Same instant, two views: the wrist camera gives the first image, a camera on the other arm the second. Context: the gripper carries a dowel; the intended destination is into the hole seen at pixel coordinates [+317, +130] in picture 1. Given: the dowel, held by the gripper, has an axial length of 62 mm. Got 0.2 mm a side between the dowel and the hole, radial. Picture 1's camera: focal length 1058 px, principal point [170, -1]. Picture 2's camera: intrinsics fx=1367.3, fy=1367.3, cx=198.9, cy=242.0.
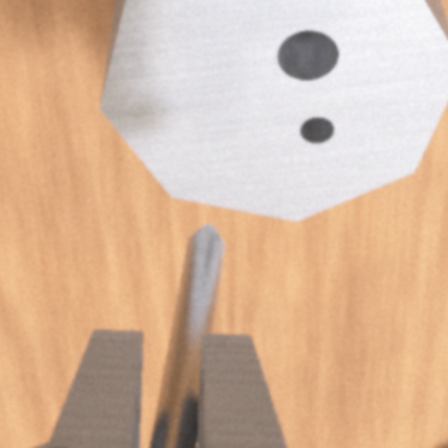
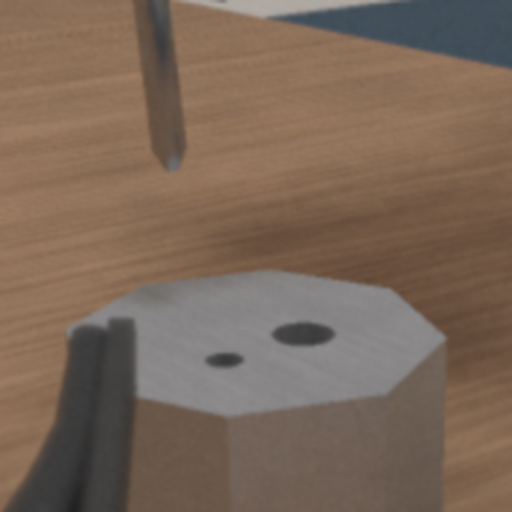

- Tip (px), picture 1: [208, 228]
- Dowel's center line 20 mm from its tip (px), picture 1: [193, 318]
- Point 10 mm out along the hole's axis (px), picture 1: [321, 163]
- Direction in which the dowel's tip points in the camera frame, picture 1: [0.15, -0.55, 0.82]
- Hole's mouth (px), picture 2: [224, 360]
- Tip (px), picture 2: [172, 170]
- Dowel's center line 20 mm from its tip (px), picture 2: [158, 63]
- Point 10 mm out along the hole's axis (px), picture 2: [222, 308]
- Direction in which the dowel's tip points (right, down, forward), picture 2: [0.12, 0.97, 0.22]
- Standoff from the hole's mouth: 30.1 mm
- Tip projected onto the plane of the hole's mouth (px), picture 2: [178, 320]
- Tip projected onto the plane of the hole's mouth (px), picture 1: [209, 122]
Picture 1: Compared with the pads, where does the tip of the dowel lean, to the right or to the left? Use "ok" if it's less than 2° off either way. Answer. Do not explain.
Right
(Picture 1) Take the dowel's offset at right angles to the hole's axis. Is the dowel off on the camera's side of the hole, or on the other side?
the camera's side
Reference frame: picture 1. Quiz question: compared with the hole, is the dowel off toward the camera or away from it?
Toward it
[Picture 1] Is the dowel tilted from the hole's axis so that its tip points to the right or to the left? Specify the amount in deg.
7° right
